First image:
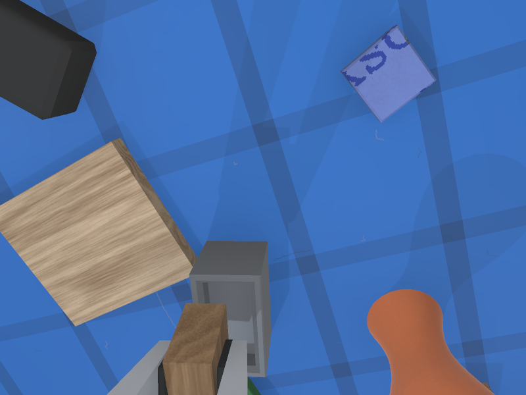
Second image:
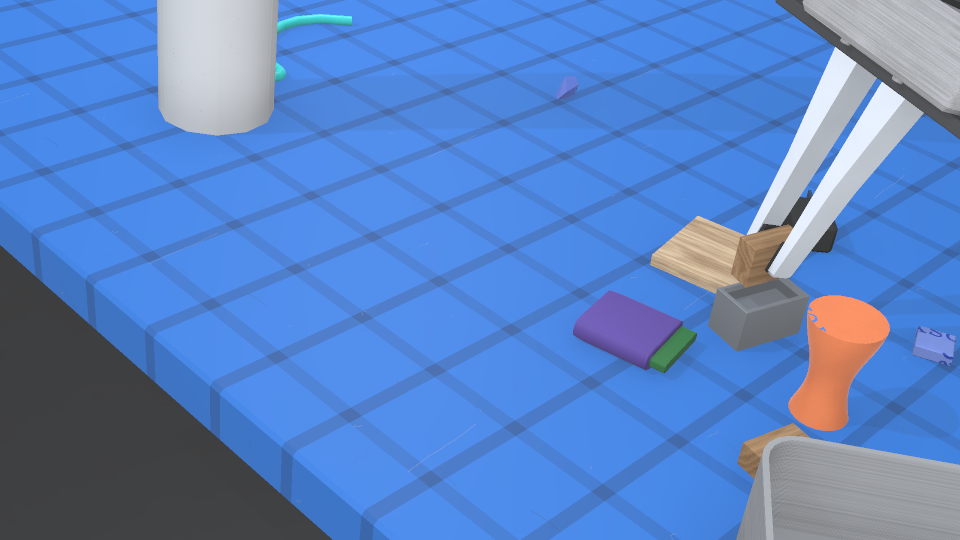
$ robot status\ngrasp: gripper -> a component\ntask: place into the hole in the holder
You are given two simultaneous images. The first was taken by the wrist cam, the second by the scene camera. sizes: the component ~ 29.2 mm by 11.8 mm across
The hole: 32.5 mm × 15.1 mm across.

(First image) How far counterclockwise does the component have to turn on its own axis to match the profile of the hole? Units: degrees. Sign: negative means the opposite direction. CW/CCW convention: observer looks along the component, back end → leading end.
1
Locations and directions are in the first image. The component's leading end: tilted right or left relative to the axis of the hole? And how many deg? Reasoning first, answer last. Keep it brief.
Leading end at (210, 341)
10 mm back along its center line: (203, 368)
If it were straight, that would be at (201, 367)
The difference has a component of 1.6 px right
At about 3.57 px/mm, that's 1.6 / 3.57 = 0.4 mm
Its back end leans asin(0.4 / 10) = 2° that way, so its leading end points left
Answer: 2 degrees left
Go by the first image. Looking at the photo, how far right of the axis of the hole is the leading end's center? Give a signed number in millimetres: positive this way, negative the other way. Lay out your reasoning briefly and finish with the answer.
Leading end at (210, 341), hole at (229, 329)
Gap along the axis ≈ 6.8 mm
Pushed straight in, it lands at (214, 326)
Its miss has a component of 14.3 px left
Scale that way ≈ 3.11 px/mm
Offset = 14.3 / 3.11 = 4.6 mm
Answer: -4.6
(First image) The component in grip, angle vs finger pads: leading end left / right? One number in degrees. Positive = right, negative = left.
2
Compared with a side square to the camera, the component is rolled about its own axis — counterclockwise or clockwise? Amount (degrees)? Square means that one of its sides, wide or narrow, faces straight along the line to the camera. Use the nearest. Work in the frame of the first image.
16 degrees counterclockwise
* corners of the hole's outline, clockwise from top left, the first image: (201, 285), (249, 286), (255, 369), (210, 367)
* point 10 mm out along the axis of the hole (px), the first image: (223, 352)
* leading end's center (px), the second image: (761, 274)
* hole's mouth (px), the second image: (763, 291)
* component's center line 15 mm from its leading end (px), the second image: (769, 249)
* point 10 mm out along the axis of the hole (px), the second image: (768, 274)
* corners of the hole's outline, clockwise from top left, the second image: (727, 290), (779, 276), (799, 293), (748, 307)
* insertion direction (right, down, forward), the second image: [-0.11, 0.83, 0.55]
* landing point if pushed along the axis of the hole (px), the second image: (758, 286)
